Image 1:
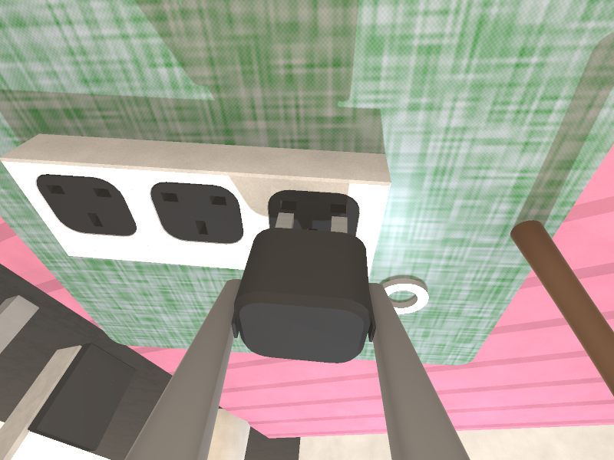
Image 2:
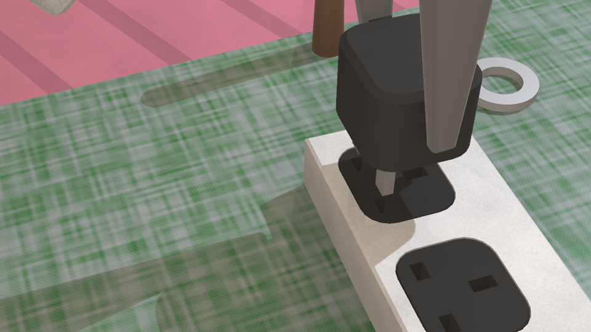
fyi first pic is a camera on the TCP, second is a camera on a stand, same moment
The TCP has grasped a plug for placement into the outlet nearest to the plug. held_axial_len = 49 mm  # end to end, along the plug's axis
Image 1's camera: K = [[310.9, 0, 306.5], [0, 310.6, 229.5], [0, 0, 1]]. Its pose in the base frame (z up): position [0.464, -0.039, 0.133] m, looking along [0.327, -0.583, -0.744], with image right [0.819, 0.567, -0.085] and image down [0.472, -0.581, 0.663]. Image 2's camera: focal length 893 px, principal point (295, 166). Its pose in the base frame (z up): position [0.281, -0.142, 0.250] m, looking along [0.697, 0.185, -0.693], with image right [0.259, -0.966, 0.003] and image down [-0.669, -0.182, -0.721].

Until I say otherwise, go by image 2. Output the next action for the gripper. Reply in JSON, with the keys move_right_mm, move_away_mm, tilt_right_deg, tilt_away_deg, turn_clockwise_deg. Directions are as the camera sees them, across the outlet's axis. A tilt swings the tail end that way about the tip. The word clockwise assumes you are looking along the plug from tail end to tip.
{"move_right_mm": 0.2, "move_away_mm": -0.2, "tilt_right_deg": 0, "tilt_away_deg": 0, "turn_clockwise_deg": 0}
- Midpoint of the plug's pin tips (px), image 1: (312, 234)
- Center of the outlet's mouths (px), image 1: (312, 223)
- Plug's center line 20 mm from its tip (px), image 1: (308, 269)
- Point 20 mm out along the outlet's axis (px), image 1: (309, 255)
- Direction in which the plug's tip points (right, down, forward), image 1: [0.09, -0.66, 0.74]
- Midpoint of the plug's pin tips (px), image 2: (396, 162)
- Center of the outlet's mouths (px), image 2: (395, 177)
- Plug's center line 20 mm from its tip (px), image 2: (401, 119)
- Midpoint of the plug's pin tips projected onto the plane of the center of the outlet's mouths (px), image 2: (395, 177)
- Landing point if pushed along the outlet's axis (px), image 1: (313, 223)
